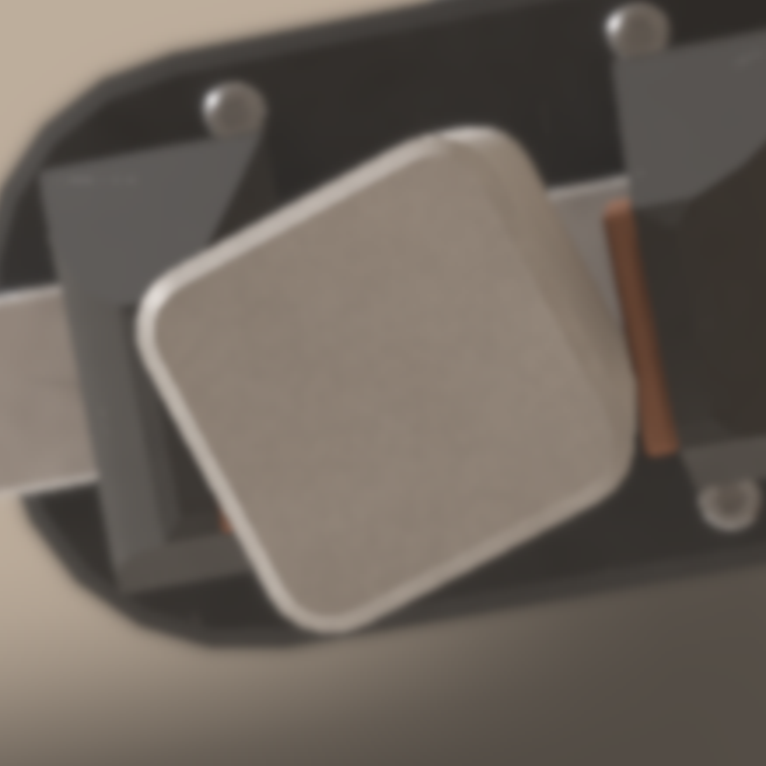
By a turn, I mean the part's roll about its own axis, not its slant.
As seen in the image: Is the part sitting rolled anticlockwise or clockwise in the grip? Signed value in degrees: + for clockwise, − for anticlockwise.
-17.5
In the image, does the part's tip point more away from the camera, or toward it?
toward
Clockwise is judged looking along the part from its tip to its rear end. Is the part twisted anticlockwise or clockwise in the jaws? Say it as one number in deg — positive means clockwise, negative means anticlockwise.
-17.5
